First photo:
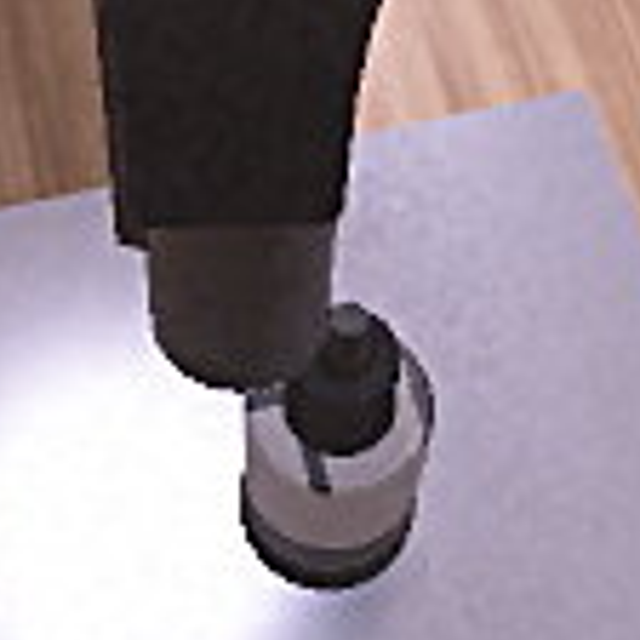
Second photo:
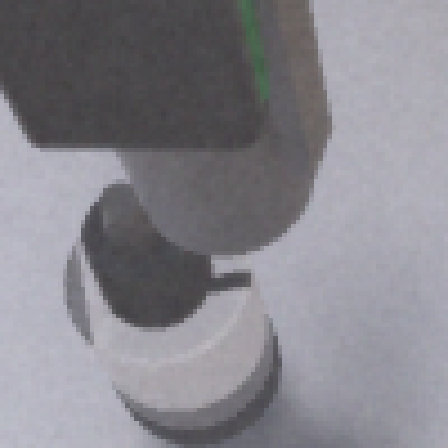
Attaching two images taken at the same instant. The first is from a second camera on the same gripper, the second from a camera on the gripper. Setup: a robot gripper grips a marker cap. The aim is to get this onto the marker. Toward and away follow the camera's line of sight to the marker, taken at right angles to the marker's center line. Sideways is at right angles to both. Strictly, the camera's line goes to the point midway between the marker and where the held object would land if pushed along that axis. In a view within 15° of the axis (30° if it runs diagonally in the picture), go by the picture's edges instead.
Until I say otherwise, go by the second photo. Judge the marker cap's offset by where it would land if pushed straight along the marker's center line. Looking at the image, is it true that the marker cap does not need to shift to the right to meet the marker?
Yes
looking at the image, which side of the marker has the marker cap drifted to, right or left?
right
